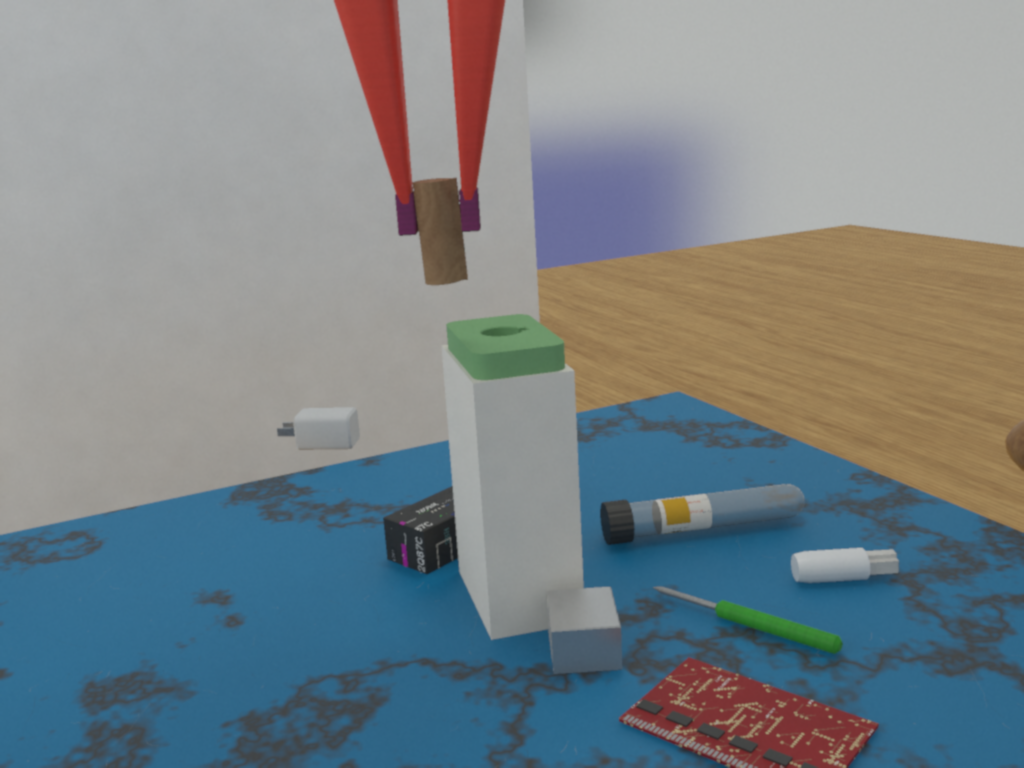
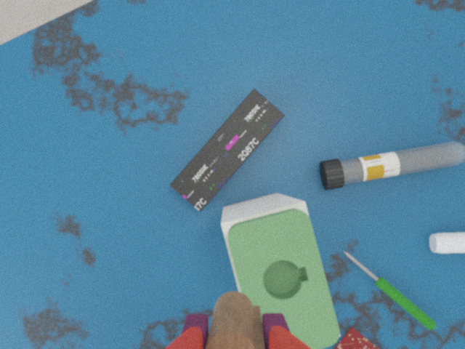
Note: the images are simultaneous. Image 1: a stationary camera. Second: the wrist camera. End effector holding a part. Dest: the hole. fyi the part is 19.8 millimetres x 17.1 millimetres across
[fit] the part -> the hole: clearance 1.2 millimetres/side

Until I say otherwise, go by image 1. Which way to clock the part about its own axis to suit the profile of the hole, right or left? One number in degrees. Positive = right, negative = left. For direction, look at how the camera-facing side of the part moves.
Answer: 14
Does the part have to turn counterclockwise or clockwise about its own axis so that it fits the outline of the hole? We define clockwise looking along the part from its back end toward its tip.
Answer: counterclockwise
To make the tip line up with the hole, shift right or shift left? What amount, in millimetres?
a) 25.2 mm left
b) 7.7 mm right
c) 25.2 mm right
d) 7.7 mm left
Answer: c
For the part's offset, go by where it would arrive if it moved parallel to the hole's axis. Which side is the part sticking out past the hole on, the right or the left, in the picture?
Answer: left
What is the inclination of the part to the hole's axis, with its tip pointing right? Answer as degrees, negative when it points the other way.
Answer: 2
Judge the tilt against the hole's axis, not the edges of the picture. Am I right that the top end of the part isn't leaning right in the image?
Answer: Yes
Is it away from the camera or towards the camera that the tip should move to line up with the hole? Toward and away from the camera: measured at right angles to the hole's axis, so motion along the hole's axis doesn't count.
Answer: away
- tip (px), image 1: (443, 281)
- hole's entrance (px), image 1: (501, 331)
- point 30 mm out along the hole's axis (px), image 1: (497, 268)
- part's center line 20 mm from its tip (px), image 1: (438, 238)
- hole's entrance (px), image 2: (282, 280)
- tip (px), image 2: (233, 310)
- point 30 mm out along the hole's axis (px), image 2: (292, 297)
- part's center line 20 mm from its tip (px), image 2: (232, 327)
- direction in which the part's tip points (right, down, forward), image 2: [0.03, 0.00, 1.00]
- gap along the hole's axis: 26.6 mm
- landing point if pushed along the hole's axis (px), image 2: (233, 293)
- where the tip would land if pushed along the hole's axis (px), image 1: (448, 337)
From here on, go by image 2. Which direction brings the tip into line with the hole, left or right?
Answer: right
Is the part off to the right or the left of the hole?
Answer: It's off to the left.
